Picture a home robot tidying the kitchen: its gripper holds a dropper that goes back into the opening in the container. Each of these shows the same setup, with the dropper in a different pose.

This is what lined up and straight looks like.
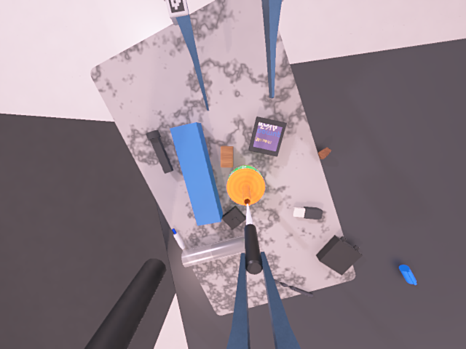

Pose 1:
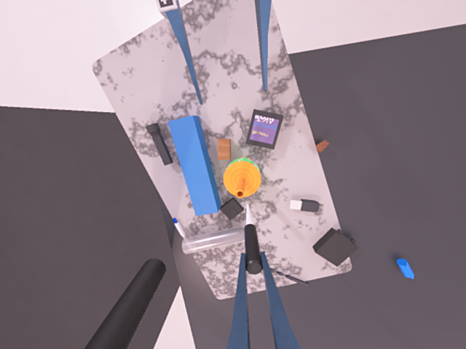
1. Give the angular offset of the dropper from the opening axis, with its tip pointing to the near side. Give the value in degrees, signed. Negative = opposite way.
-3.2
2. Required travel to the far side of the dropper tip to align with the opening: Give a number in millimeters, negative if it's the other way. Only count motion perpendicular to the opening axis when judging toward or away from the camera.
-5
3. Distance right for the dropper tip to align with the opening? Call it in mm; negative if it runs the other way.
-10
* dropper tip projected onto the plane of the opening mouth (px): (247, 198)

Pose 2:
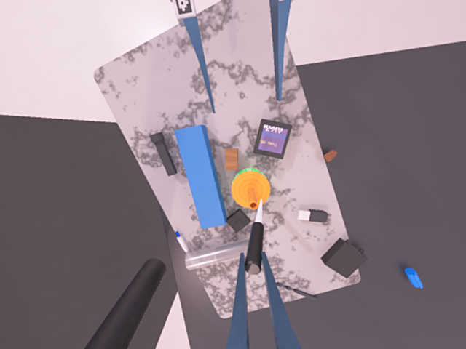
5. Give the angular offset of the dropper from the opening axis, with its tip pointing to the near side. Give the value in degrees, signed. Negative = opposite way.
1.6
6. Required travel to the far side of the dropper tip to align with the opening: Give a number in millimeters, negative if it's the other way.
8
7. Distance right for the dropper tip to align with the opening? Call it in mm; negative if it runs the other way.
-10
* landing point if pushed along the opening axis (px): (260, 197)

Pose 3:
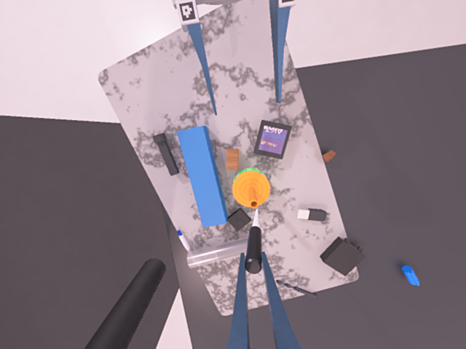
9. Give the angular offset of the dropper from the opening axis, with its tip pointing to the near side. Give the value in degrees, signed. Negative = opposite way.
-4.7
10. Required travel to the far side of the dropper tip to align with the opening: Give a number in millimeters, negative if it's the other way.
-1
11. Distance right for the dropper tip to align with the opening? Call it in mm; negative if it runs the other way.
-2
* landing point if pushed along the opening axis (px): (256, 204)

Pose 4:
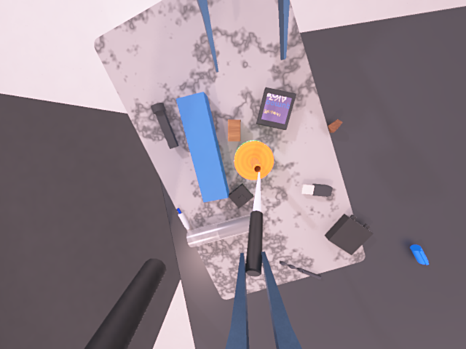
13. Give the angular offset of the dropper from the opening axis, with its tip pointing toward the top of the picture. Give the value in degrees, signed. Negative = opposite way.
26.6
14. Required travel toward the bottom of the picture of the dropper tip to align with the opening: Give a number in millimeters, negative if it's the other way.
0
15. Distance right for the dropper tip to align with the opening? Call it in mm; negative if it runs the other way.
0
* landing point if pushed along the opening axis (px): (257, 168)

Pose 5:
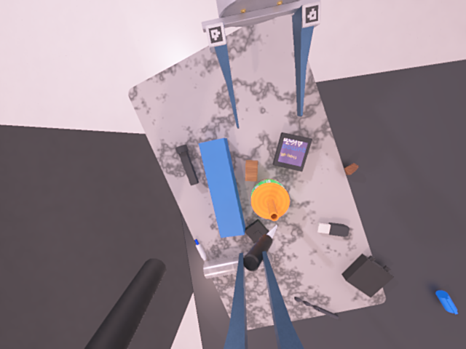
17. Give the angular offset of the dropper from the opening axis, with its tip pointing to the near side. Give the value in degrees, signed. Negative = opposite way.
-15.7
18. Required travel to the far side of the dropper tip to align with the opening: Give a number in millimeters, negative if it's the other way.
-4
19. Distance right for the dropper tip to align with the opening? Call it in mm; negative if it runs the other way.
0
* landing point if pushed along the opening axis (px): (275, 219)

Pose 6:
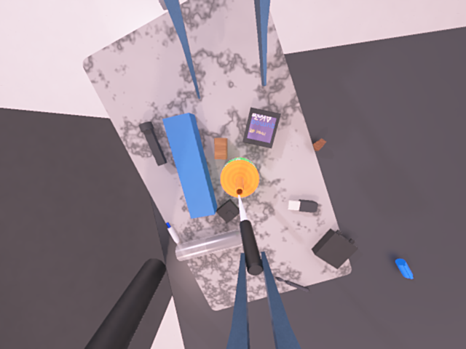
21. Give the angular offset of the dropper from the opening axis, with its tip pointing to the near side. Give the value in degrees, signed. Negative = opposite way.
7.2
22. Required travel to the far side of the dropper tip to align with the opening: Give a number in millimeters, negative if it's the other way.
-1
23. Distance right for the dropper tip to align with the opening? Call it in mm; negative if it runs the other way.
1
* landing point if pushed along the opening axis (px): (238, 192)

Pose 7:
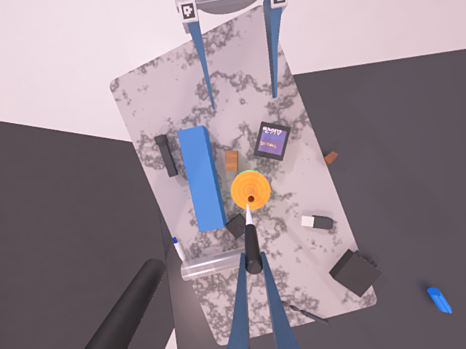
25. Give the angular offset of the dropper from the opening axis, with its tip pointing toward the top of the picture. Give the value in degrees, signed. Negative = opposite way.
8.9
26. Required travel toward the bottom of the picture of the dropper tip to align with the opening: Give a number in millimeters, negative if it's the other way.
-6
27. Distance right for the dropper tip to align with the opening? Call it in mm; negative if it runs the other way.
4
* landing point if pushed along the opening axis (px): (247, 204)
